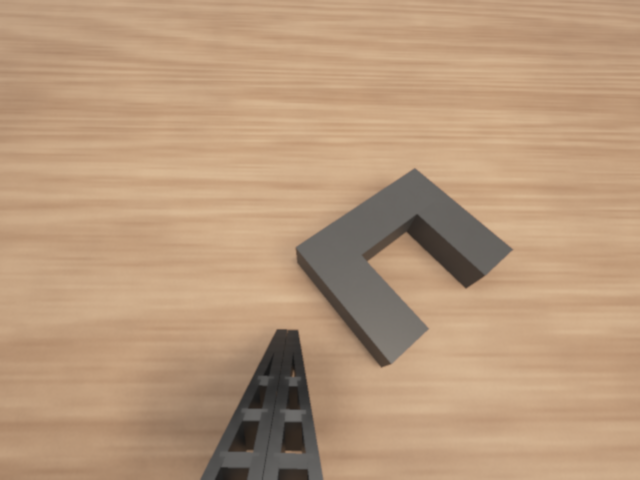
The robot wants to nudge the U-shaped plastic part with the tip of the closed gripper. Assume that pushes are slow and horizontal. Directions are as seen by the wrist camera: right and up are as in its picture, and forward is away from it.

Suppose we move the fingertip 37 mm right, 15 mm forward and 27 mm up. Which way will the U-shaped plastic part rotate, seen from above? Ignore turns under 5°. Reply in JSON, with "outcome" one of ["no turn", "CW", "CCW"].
{"outcome": "no turn"}

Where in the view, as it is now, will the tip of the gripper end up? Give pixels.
[376, 262]

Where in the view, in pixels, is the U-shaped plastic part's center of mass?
[393, 249]

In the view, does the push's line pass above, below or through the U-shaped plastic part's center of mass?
Through it
